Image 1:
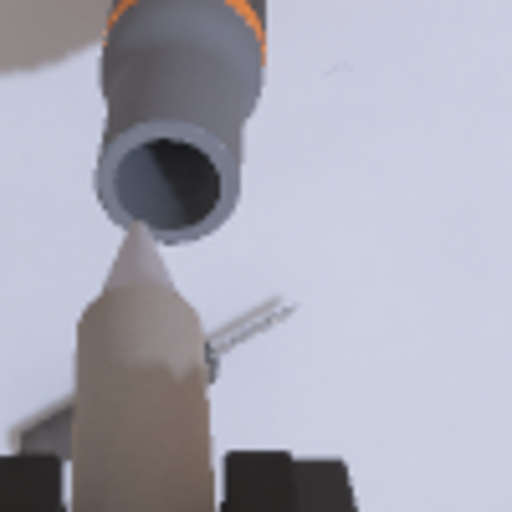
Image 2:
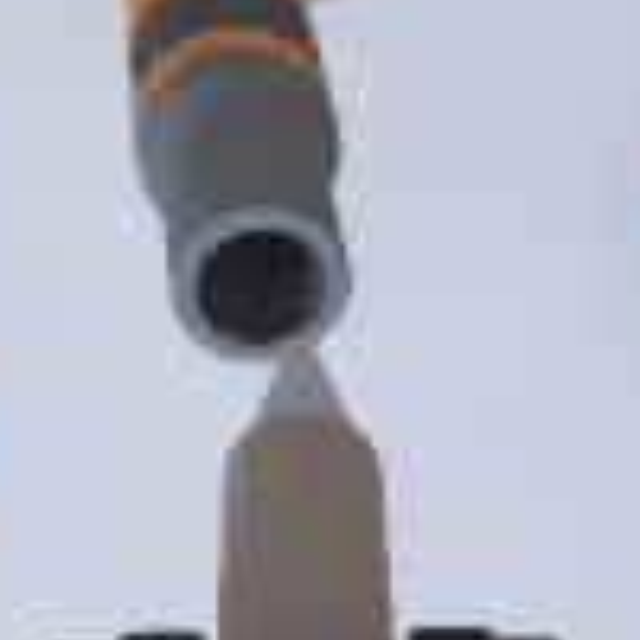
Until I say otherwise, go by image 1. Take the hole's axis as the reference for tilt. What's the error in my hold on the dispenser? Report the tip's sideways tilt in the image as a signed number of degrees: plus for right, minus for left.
-5°
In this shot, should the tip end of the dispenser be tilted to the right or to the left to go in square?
It should be tilted to the right.
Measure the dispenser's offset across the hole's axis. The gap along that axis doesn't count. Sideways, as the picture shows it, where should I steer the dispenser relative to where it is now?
Further right
